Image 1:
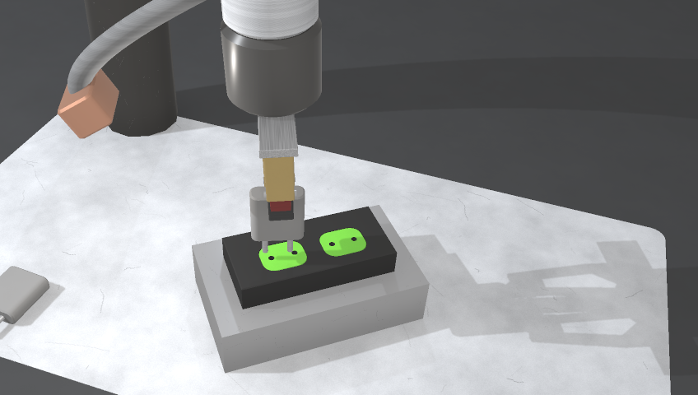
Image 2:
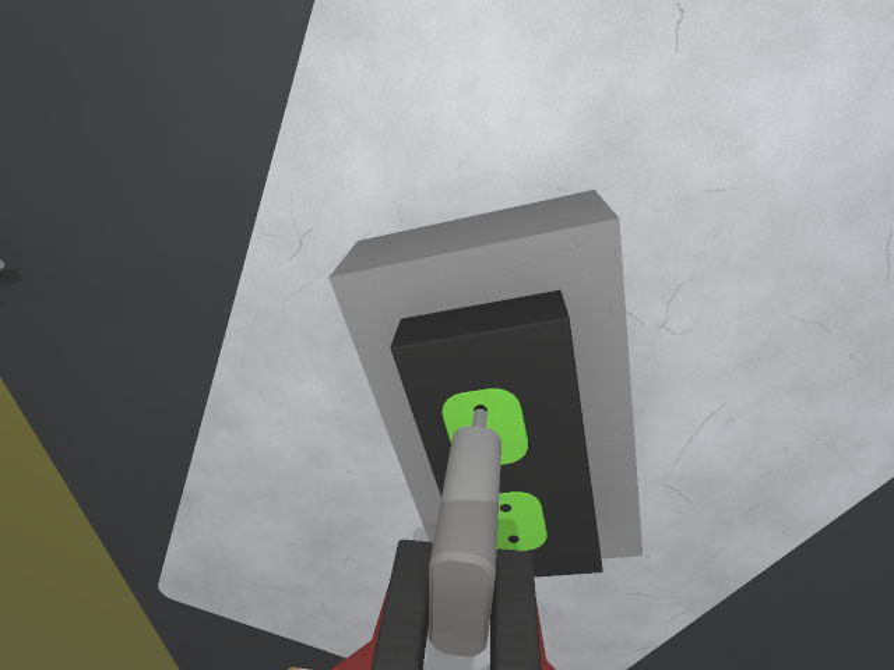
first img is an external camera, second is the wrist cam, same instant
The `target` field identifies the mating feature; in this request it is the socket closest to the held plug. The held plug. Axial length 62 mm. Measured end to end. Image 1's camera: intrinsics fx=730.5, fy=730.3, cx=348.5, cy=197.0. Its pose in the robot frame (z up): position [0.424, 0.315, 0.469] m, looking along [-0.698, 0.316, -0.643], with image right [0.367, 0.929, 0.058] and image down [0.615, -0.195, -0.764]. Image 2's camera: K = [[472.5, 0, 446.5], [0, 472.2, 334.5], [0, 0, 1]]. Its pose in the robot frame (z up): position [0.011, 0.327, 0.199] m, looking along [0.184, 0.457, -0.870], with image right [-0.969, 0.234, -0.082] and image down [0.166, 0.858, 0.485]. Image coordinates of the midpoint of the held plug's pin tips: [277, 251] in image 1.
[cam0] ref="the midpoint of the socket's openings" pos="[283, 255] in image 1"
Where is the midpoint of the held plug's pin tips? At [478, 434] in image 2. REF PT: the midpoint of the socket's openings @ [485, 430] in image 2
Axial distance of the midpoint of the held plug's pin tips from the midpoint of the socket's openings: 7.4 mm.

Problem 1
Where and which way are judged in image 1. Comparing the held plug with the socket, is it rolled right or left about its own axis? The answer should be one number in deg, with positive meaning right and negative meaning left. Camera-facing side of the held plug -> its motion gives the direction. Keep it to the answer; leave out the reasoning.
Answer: -15
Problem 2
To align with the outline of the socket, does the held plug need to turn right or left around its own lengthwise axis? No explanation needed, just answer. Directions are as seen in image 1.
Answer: Right
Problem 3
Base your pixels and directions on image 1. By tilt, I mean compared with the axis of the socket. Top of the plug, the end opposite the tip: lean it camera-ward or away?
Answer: Away
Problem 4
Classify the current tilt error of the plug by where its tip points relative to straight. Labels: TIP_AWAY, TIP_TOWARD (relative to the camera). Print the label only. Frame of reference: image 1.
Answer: TIP_AWAY
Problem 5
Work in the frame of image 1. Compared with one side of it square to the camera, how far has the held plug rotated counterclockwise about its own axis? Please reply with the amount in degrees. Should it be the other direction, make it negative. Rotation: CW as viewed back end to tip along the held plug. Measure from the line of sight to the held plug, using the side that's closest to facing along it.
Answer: +2
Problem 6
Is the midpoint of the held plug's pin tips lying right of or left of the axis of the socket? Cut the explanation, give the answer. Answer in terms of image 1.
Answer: Left
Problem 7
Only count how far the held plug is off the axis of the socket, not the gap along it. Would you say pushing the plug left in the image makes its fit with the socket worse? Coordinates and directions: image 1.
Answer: Yes
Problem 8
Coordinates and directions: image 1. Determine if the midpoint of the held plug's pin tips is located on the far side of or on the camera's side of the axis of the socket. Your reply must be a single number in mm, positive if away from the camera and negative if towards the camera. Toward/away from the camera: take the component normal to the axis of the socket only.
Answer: -2.7
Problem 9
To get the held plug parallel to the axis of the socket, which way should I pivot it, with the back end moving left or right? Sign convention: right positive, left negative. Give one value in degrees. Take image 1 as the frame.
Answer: 0
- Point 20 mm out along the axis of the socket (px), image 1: [283, 236]
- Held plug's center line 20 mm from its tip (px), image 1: [277, 232]
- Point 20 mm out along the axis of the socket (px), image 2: [485, 470]
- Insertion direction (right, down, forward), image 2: [0.08, -0.49, 0.87]
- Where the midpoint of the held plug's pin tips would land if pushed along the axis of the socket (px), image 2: [479, 420]
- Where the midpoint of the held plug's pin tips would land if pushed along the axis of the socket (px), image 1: [277, 257]
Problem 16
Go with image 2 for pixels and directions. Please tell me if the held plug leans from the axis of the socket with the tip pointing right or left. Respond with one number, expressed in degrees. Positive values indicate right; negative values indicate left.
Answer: +3
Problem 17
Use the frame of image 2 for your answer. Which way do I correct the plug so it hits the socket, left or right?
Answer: right
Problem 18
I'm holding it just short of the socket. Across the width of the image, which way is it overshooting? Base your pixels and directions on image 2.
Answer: To the left.
